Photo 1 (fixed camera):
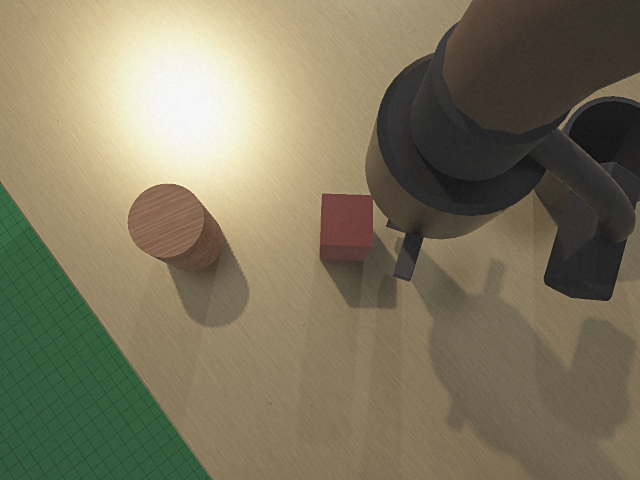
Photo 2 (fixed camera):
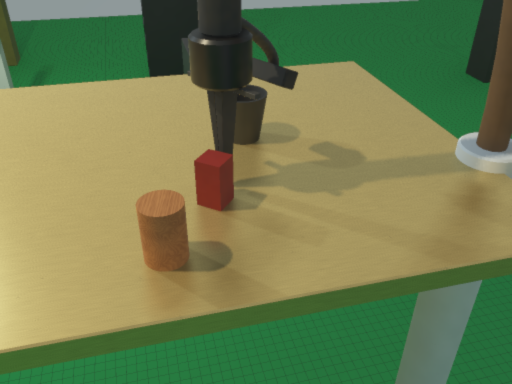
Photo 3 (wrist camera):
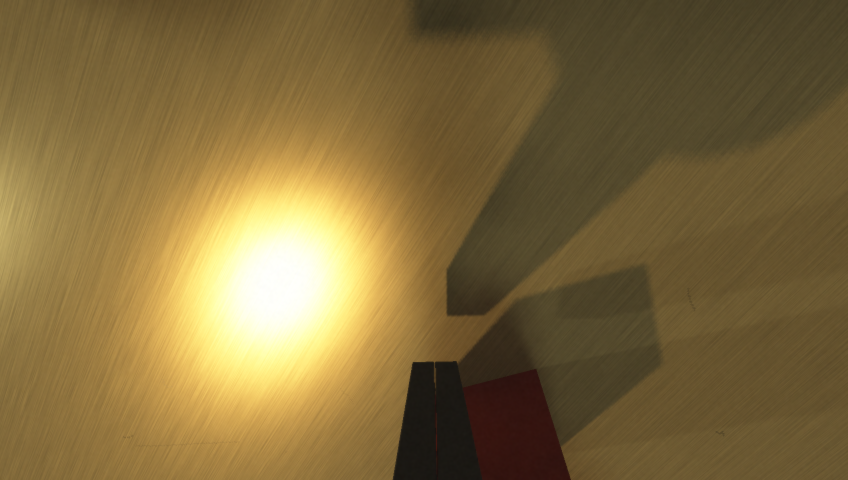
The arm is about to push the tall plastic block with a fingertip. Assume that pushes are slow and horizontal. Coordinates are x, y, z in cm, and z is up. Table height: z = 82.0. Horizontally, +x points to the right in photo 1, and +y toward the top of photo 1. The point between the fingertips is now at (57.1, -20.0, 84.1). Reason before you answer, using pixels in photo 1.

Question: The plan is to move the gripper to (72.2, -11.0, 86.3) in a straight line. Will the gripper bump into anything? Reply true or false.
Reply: Path of the gripper's tip: (397, 223) to (609, 93)
Height above the table: 2.1 cm to 4.3 cm
After 11.0 cm, a finger hits the cup at (564, 129).
Answer: true
